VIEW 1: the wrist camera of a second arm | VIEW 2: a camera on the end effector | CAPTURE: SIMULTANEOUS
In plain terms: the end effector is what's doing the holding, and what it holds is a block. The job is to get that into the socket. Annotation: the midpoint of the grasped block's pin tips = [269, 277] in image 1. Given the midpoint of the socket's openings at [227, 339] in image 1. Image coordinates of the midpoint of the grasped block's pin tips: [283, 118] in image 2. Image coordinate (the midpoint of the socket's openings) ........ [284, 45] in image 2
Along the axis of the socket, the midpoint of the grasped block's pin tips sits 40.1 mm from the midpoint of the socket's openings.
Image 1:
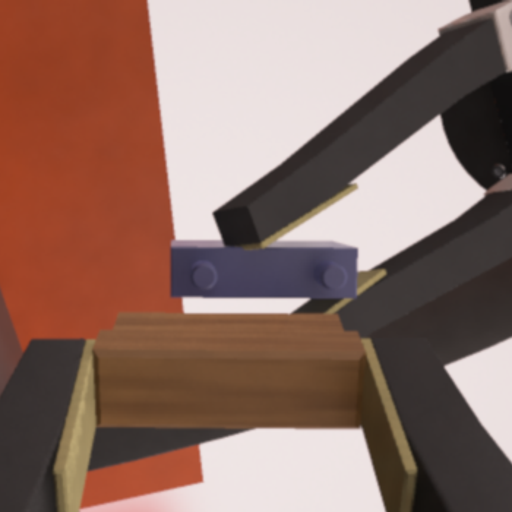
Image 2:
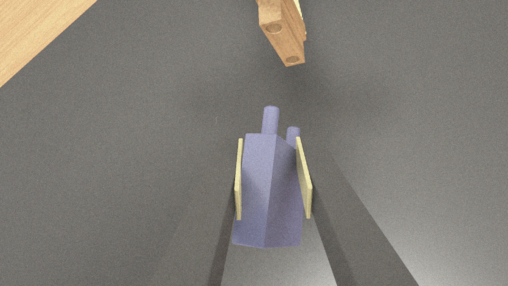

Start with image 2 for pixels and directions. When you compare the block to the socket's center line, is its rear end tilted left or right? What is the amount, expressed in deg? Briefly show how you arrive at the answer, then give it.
Leading end at [283, 118]
50 mm back along its center line: [270, 244]
If it were straight, that would be at [292, 245]
The difference has a component of 22.5 px left
At about 2.68 px/mm, that's 22.5 / 2.68 = 8.4 mm
Its rear end leans asin(8.4 / 50) = 10° that way, so its leading end points right
Answer: 10° left

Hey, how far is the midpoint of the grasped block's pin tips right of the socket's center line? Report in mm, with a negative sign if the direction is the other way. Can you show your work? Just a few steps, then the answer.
Leading end at [283, 118], socket at [284, 45]
Gap along the axis ≈ 40.1 mm
Pushed straight in, it lands at [278, 34]
Its miss has a component of 4.9 px left
Scale that way ≈ 2.21 px/mm
Offset = 4.9 / 2.21 = 2.2 mm
Answer: -2.2

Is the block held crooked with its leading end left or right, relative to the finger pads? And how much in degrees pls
8° right

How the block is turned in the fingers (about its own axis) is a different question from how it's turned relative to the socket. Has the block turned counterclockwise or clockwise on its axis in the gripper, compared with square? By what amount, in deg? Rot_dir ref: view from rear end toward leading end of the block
22° counterclockwise

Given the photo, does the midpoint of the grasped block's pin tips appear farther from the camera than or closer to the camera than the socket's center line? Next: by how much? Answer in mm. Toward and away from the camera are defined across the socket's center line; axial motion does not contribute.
8.9 mm closer

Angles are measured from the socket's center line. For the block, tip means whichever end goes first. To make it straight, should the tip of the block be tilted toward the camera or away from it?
The tip should be tilted 6° away from the camera.

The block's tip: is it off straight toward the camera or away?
Toward, by 6°.

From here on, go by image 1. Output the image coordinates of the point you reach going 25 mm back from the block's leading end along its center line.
[259, 268]

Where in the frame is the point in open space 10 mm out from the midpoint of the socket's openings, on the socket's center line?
[227, 322]

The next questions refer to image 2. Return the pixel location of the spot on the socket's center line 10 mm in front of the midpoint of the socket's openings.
[285, 64]

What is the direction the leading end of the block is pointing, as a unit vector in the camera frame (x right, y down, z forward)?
[0.12, -0.97, 0.20]

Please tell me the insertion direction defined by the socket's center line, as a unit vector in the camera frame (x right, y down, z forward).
[-0.03, -0.95, 0.31]

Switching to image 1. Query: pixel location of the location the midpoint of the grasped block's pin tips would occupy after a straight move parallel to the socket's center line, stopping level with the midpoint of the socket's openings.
[279, 338]
